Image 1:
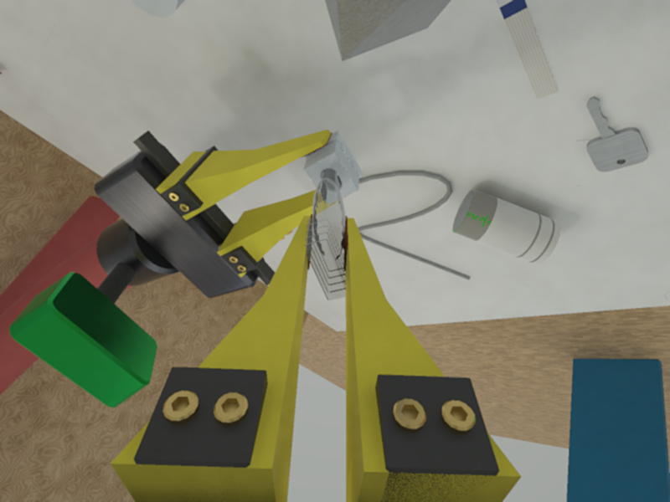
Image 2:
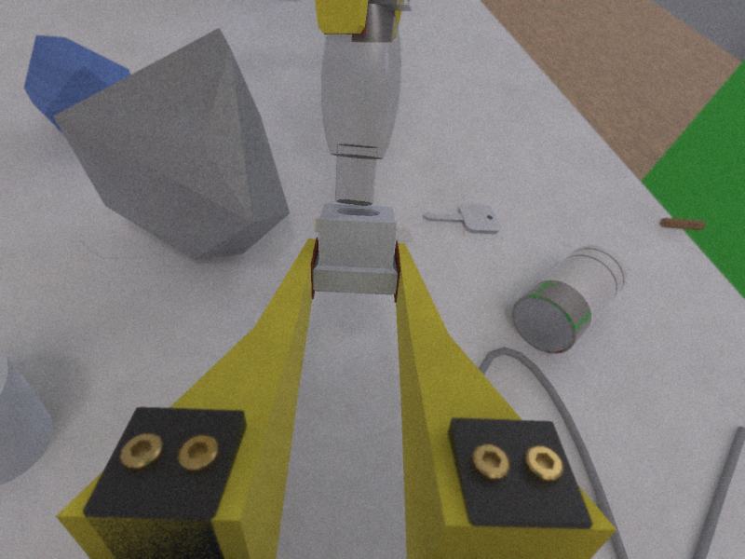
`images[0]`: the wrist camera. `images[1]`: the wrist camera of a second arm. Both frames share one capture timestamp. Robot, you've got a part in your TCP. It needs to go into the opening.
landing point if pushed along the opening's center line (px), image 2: [353, 211]
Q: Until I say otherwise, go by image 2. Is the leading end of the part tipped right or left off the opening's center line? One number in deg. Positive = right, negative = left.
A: -1
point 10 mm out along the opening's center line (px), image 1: [330, 189]
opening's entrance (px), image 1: [331, 180]
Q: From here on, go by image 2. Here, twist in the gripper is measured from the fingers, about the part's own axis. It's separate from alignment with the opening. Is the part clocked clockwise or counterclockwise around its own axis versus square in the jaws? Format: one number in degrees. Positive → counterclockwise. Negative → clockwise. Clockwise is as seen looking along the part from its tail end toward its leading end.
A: 21
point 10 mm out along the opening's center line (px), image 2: [360, 179]
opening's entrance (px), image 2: [358, 211]
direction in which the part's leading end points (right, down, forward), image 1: [0.01, -0.60, 0.80]
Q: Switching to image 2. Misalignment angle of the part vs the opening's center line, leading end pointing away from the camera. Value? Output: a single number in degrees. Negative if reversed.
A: -2
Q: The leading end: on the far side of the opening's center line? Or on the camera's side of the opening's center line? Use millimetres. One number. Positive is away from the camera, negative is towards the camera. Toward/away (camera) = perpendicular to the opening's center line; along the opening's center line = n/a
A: 1
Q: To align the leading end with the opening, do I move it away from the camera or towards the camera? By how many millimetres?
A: towards, 1 mm
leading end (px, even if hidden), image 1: [331, 179]
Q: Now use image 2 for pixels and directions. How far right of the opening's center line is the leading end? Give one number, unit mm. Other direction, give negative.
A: -1
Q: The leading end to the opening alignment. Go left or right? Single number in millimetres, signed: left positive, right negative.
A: -1
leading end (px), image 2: [354, 202]
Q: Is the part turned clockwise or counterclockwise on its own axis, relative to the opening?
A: clockwise
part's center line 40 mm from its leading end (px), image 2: [361, 59]
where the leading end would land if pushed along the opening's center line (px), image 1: [331, 177]
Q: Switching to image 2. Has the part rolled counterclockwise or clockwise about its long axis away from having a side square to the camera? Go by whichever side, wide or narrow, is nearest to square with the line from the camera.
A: clockwise
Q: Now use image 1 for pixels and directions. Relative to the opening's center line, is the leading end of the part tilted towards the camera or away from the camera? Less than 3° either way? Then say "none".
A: none
